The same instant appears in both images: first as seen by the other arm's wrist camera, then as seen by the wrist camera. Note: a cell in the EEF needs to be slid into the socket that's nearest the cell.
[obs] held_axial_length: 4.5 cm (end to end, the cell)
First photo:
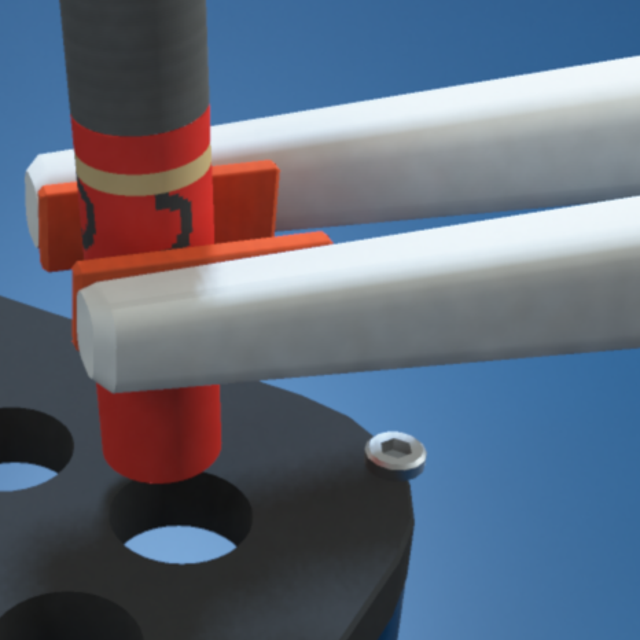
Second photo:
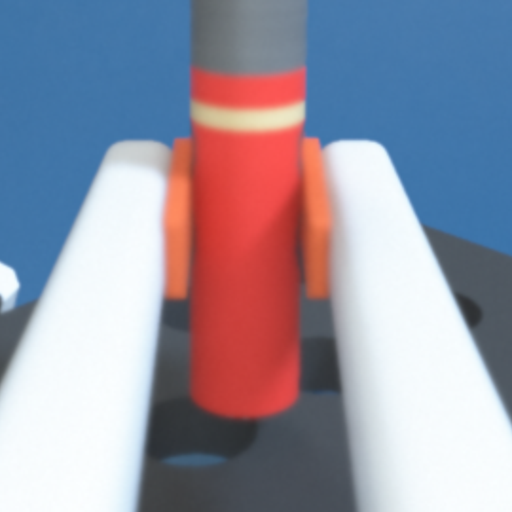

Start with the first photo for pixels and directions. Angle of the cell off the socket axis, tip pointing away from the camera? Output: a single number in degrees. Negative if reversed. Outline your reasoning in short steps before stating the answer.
If it were straight, the cell would be seen about 52° from end-on
It's seen about 51° from end-on
Its back end leans 52 - 51 = 1° closer to the camera, so its tip points farther from the camera
Answer: 1
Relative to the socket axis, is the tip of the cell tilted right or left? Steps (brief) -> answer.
Tip at [161, 448]
30 mm back along its center line: [141, 141]
If it were straight, that would be at [164, 139]
The difference has a component of 22.3 px left
At about 13.14 px/mm, that's 22.3 / 13.14 = 1.7 mm
Its back end leans asin(1.7 / 30) = 3° that way, so its tip points right
Answer: right
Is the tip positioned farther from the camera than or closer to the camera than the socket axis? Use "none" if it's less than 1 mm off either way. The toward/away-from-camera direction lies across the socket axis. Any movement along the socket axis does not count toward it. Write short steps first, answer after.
The first photo: tip at [161, 448], socket at [180, 514]
The second photo: tip at [244, 394], socket at [194, 429]
Let g be the gap along the axis, d the offset away from the first photo's camera, and s the offset to the right in the first photo
s ≈ -1.7 mm
In the first photo it looks 5.8 mm out along the axis: 0.76 g + 0.65 d + 0.01 s = 5.8
In the second photo it looks 4.9 mm across the axis (right is positive): 0.95 d - 0.32 s = 4.9
Solving: g = 3.7 mm, d = 4.6 mm
Answer: farther
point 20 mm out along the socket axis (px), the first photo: [184, 322]
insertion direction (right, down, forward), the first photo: [0.02, 0.80, 0.60]
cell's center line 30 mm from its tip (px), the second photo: [247, 96]
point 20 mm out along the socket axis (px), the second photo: [192, 241]
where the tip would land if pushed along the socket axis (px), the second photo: [243, 427]
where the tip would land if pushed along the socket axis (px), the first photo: [161, 480]
